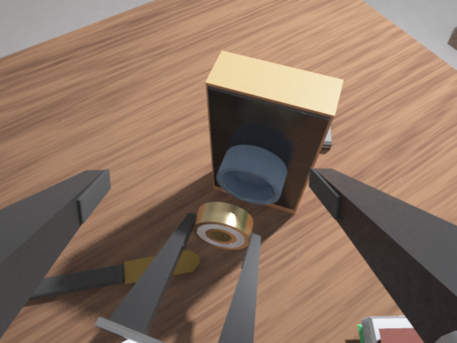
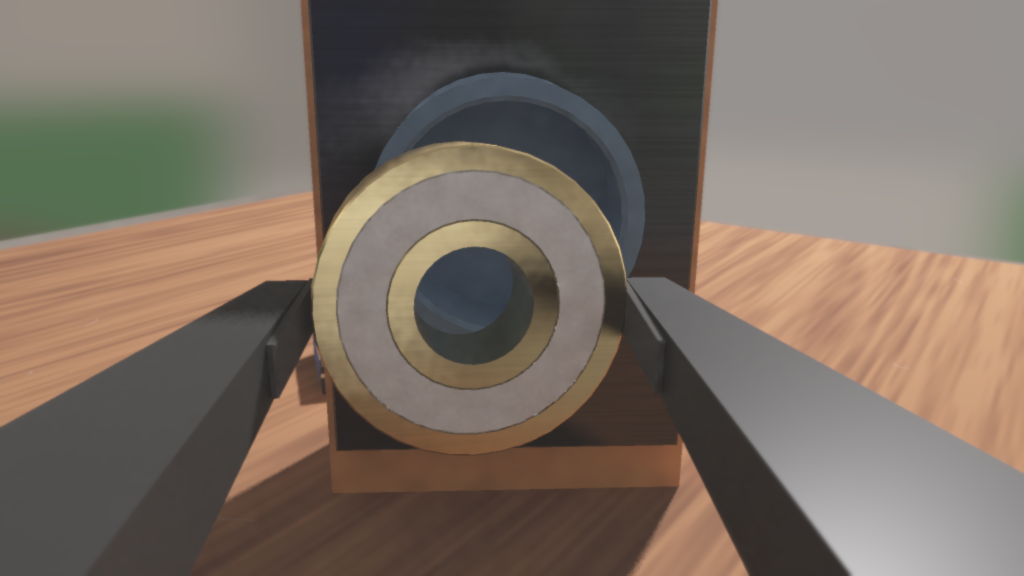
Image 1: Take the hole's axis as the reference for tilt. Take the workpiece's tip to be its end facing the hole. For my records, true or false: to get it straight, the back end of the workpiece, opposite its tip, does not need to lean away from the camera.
False

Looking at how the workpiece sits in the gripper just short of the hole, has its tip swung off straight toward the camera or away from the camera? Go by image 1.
Its tip has swung 6° away from the camera.

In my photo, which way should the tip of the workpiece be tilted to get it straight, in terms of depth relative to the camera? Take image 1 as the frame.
Toward the camera

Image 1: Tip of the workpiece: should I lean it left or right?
Right.

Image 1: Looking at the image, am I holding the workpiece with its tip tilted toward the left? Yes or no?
Yes

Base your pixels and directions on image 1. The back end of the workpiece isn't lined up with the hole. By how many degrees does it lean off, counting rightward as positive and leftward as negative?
+6°

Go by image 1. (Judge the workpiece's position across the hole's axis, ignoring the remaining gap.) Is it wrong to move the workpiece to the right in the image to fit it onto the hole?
No

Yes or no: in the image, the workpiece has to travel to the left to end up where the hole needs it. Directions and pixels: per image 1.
No

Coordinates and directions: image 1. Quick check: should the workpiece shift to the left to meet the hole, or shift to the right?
It should shift to the right.

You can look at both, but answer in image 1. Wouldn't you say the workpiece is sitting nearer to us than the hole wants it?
No

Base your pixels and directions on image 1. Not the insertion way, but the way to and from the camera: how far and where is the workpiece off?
4.7 mm too far from the camera

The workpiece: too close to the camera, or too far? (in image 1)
Too far
